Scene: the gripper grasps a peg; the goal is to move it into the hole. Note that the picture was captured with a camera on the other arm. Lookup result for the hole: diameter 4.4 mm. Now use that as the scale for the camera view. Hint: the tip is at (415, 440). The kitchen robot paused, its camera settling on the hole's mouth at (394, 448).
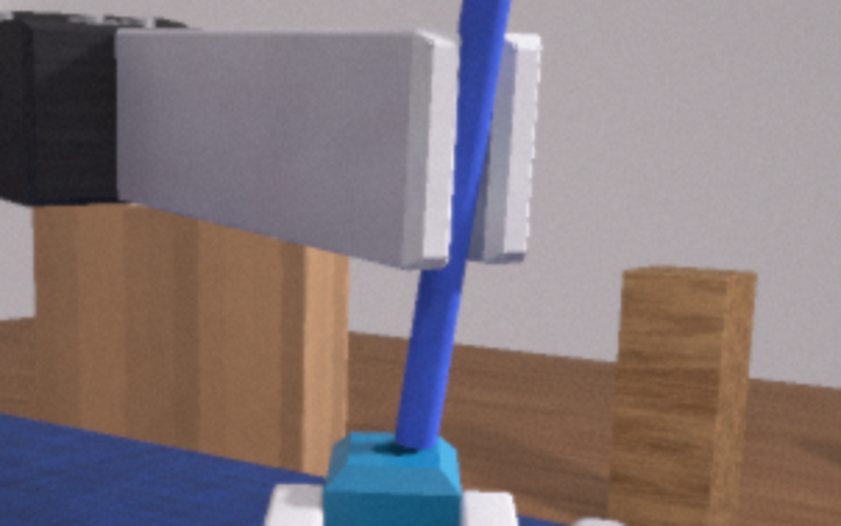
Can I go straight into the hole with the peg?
No. Tilt the peg's back end 6.1 degrees left and 8.1 degrees to the far side, pivoting on its tip. Move the peg 1.9 mm left and 1.5 mm to the near side. Then guide it straight in.
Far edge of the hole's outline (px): (395, 442)
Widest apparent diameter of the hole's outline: 46 px
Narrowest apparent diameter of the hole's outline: 13 px
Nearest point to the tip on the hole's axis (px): (394, 443)
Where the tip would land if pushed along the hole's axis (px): (415, 445)
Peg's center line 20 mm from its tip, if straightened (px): (424, 228)
